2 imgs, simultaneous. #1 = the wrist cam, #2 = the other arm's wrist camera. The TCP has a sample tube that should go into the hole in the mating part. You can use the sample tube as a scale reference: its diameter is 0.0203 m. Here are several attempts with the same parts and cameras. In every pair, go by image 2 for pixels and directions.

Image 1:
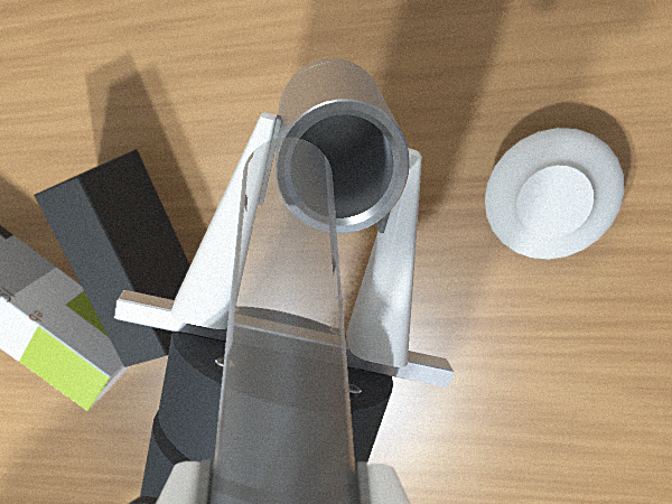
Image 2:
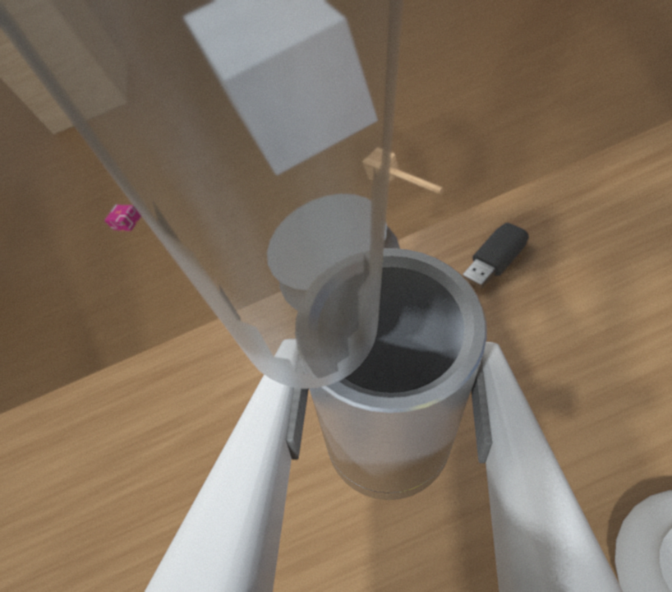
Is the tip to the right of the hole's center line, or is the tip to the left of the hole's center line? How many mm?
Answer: 13 mm left
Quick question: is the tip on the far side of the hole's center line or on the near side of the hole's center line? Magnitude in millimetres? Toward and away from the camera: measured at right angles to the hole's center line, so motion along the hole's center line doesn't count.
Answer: 2 mm to the near side
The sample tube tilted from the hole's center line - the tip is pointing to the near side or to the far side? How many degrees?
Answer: 12.0° to the far side
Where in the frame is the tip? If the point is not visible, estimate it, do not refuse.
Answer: [310, 323]

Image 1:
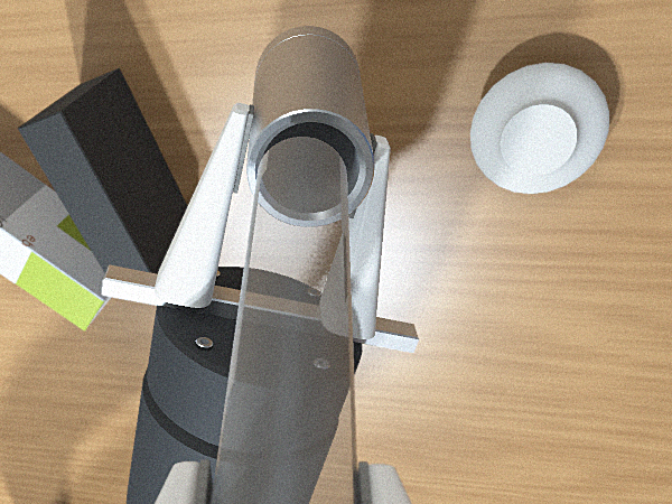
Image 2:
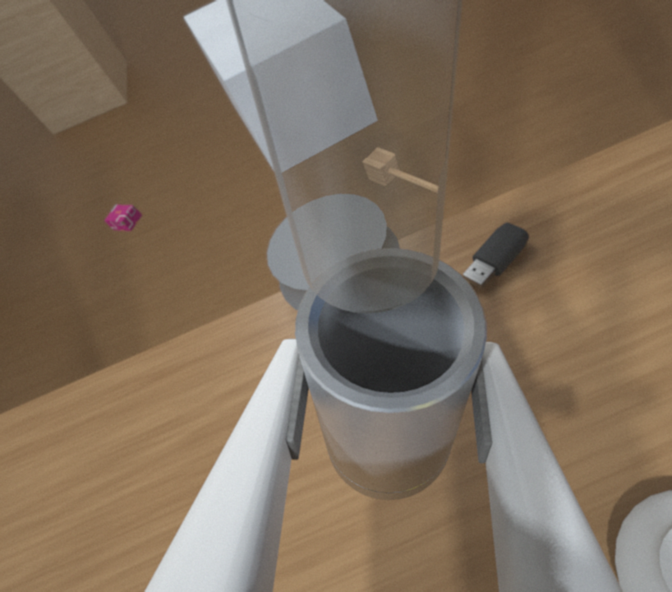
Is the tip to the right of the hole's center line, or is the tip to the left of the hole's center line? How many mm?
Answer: 3 mm left
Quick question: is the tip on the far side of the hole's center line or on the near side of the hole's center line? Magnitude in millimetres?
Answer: 4 mm to the far side
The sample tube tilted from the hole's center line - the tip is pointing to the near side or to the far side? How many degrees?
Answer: 0.8° to the far side
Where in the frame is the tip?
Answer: [370, 258]

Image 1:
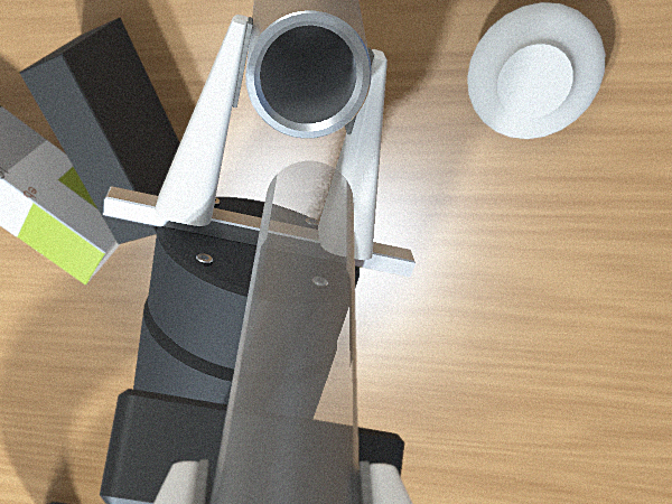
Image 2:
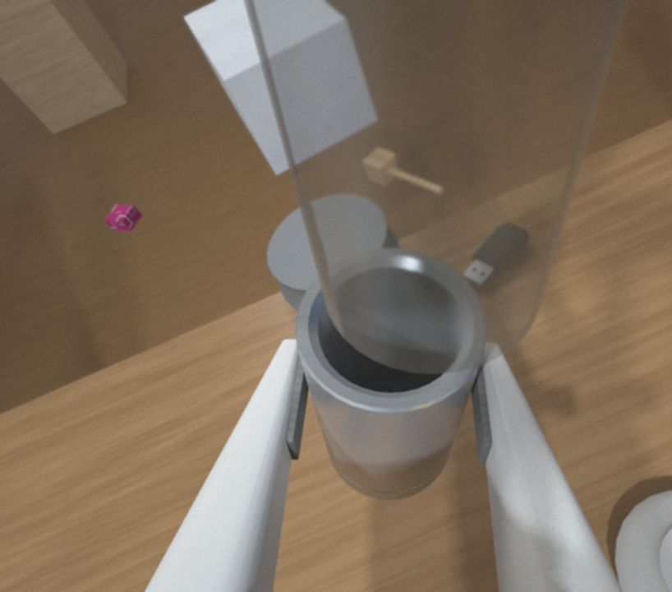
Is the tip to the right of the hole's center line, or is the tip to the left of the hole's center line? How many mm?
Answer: 5 mm right
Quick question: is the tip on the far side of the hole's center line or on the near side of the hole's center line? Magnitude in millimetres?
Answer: 15 mm to the near side
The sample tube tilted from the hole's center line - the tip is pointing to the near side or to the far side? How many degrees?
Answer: 2.8° to the near side
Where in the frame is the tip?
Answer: [431, 285]
